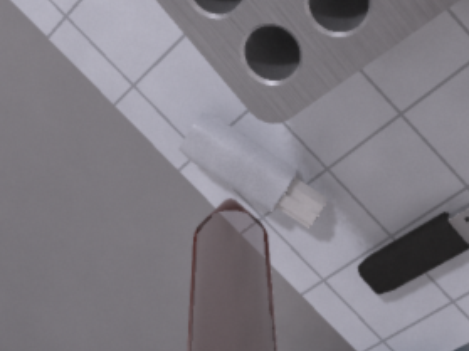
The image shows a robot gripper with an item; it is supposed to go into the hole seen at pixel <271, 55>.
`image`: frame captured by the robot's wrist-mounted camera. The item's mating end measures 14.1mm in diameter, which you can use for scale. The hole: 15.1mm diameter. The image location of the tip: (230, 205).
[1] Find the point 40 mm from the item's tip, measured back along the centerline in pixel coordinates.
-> (232, 340)
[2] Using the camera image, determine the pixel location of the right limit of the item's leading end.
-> (239, 205)
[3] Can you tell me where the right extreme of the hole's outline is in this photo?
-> (299, 58)
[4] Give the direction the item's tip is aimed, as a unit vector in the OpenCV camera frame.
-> [-0.02, -0.51, 0.86]
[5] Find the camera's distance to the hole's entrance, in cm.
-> 21.8 cm
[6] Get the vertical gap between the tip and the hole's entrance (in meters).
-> 0.0618 m
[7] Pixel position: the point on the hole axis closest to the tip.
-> (185, 162)
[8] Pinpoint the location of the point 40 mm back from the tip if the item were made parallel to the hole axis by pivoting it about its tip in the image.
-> (152, 329)
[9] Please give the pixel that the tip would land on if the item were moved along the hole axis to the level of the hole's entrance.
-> (304, 89)
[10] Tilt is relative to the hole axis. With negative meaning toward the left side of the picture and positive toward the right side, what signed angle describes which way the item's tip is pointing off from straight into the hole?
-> -19°
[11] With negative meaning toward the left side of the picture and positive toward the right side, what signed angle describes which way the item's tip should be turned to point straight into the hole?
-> +19°
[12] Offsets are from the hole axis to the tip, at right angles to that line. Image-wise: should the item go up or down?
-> Up
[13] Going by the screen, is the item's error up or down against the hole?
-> The error is down on the screen.
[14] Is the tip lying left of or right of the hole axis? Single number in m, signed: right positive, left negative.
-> +0.0092
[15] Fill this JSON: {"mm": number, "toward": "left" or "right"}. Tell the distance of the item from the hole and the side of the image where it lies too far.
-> {"mm": 9.2, "toward": "right"}
